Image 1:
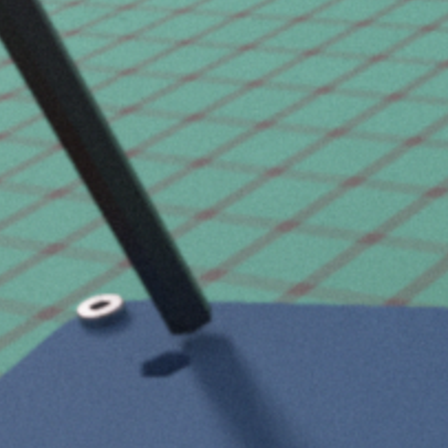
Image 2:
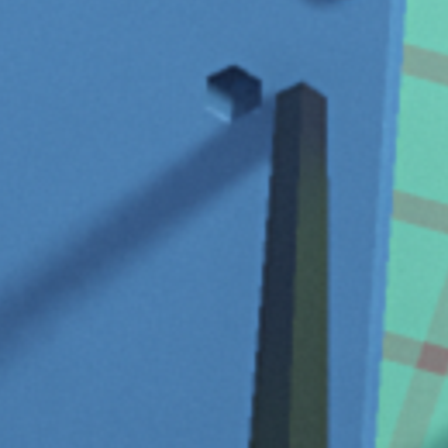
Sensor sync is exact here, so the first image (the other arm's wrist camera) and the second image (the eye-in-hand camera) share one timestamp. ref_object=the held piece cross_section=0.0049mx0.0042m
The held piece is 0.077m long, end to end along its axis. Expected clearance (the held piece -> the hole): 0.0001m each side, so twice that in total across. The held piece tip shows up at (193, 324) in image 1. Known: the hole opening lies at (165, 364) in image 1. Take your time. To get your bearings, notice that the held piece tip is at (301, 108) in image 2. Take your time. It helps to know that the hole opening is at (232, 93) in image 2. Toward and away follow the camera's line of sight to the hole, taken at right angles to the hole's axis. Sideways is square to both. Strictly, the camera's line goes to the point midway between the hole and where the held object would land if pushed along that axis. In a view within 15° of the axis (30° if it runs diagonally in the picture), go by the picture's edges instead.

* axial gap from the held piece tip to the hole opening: 1 mm
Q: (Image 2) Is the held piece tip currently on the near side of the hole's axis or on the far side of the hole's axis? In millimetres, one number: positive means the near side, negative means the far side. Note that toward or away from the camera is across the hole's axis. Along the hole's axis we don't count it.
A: -1
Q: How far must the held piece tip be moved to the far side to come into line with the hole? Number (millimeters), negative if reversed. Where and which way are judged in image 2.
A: -1
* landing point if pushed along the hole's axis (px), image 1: (197, 335)
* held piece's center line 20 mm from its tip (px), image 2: (296, 229)
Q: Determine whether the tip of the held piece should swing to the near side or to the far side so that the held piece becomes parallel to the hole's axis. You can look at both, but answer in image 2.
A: near side
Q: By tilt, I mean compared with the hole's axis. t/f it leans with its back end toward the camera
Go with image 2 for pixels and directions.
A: true
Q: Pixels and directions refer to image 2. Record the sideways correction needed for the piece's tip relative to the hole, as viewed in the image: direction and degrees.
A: Left, 3°
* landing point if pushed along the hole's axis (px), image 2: (300, 100)
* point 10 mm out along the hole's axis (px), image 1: (131, 270)
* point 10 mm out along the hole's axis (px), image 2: (232, 168)
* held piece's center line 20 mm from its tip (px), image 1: (88, 140)
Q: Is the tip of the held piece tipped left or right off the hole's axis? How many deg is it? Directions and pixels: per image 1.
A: 10° right
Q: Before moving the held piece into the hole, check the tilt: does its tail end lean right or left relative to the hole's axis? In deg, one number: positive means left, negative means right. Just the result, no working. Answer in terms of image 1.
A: 10
